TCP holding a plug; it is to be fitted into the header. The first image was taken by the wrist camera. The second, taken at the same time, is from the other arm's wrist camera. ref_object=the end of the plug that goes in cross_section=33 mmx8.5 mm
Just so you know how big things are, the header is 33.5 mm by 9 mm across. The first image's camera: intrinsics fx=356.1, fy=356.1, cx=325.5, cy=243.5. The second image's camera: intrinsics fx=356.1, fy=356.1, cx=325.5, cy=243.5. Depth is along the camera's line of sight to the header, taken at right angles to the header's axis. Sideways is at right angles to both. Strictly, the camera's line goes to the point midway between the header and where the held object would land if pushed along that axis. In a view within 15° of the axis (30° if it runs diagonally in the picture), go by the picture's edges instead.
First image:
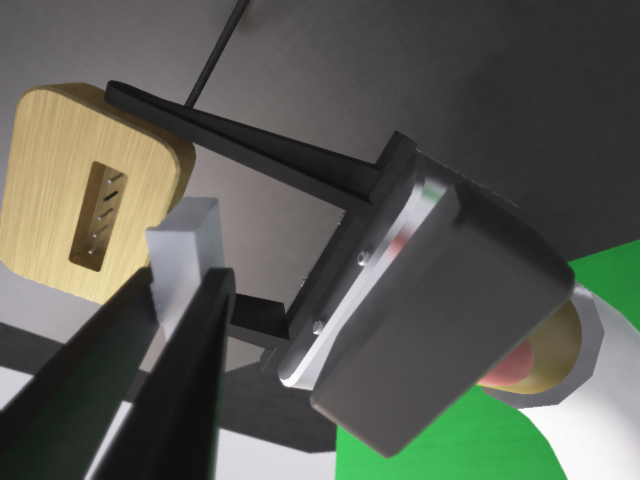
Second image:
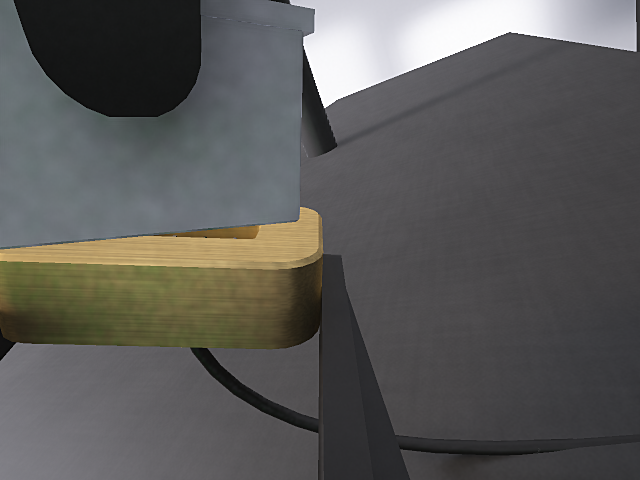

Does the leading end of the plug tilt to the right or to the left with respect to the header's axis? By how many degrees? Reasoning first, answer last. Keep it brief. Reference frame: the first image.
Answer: Leading end at (207, 256)
20 mm back along its center line: (184, 302)
If it were straight, that would be at (184, 302)
The difference has a component of 0.2 px to the left
At about 4.79 px/mm, that's 0.2 / 4.79 = 0.0 mm
Its rear end leans asin(0.0 / 20) = 0° that way
=> 0 degrees

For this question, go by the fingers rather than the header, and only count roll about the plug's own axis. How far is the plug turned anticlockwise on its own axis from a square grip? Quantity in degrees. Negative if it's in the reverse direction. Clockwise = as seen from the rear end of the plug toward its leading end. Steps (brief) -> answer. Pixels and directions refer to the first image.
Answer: Across its leading end, its midline runs from (191, 256) to (224, 257)
Square in the fingers, that would run from (191, 256) to (224, 256)
So it's rolled about 1° clockwise
=> -1

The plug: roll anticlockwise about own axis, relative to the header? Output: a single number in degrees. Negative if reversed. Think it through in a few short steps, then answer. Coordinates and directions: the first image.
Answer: Across its leading end, its midline runs from (191, 256) to (224, 257)
Matched to the header, that would run from (192, 250) to (223, 263)
So it's rolled about 25° anticlockwise
=> 25

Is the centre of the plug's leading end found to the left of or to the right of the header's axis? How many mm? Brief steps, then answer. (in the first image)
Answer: Leading end at (207, 256), header at (96, 220)
Gap along the axis ≈ 10.7 mm
Pushed straight in, it lands at (217, 238)
Its miss has a component of 102.3 px to the right
Scale that way ≈ 3.81 px/mm
Offset = 102.3 / 3.81 = 26.9 mm
=> right, 26.9 mm
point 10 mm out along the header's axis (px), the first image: (75, 236)
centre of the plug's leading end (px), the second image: (143, 224)
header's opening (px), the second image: (173, 229)
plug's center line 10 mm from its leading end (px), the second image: (130, 126)
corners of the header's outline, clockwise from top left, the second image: (72, 233), (100, 219), (261, 225), (254, 239)
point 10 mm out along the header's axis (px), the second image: (168, 178)
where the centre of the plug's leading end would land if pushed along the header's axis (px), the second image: (155, 312)
